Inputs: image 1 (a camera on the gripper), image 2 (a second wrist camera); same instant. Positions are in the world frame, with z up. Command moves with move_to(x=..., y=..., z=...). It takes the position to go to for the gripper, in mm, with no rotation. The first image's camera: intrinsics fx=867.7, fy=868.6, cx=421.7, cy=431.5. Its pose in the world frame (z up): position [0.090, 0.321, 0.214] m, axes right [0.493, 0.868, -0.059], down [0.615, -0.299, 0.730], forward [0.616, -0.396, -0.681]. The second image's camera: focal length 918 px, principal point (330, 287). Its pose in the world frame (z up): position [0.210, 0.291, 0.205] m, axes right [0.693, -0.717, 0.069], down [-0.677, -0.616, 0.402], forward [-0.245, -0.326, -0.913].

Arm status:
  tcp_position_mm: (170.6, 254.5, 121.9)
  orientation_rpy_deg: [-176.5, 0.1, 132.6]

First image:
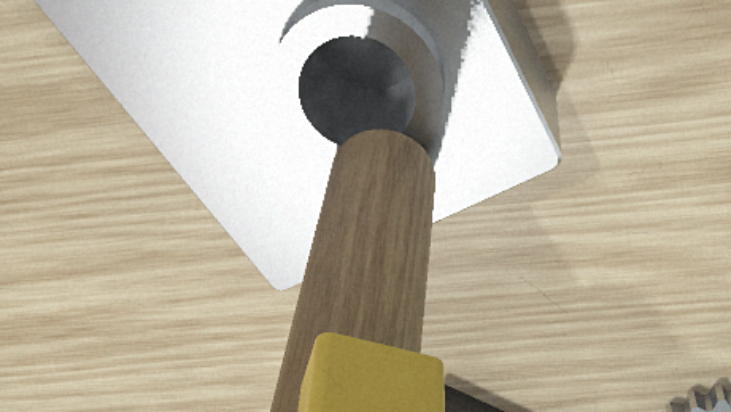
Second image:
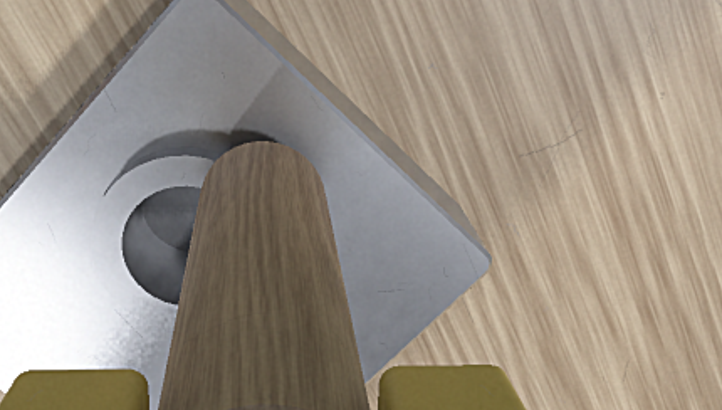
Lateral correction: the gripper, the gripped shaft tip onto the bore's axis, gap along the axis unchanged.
move_to(x=152.9, y=258.4, z=121.9)

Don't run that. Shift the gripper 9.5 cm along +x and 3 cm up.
move_to(x=265.6, y=254.5, z=151.9)

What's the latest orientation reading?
[-176.5, 0.1, 132.6]
